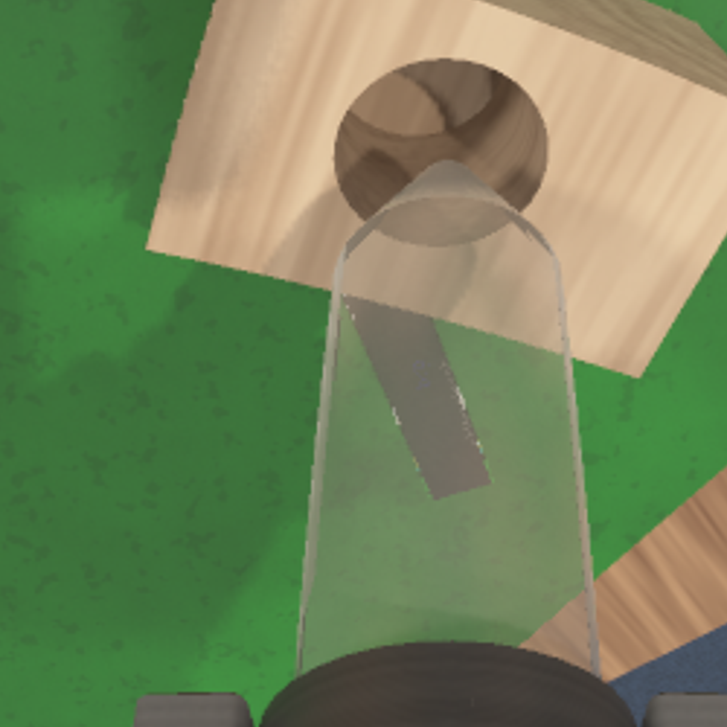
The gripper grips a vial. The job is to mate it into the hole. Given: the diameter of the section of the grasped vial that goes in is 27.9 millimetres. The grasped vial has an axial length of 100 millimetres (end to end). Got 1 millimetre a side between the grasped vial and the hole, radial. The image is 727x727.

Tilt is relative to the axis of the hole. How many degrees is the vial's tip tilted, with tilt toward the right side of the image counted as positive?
6.9°
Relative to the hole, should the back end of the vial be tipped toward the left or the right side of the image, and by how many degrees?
Toward the right side, 6.9 degrees
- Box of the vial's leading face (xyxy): [422, 160, 473, 201]
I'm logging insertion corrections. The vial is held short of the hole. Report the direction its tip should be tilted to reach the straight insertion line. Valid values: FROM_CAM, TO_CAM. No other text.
FROM_CAM
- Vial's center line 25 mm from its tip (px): [447, 288]
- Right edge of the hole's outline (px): [547, 134]
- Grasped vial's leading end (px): [447, 180]
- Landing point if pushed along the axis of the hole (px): [445, 170]
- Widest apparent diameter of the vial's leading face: 51 px
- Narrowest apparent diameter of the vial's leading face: 41 px
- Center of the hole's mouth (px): [441, 156]
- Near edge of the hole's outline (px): [418, 61]
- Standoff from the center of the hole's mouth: 4 mm
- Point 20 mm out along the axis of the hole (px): [456, 217]
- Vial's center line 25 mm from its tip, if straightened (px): [467, 264]
